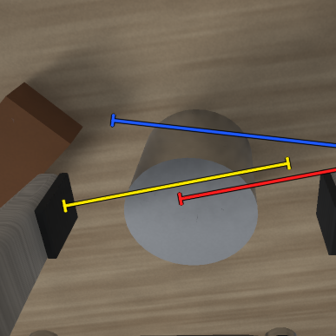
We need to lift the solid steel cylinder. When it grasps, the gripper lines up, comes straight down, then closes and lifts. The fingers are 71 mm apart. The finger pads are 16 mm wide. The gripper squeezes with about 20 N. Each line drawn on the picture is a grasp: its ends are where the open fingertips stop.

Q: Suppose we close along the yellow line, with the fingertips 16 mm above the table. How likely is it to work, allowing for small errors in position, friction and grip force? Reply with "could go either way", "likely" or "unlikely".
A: likely
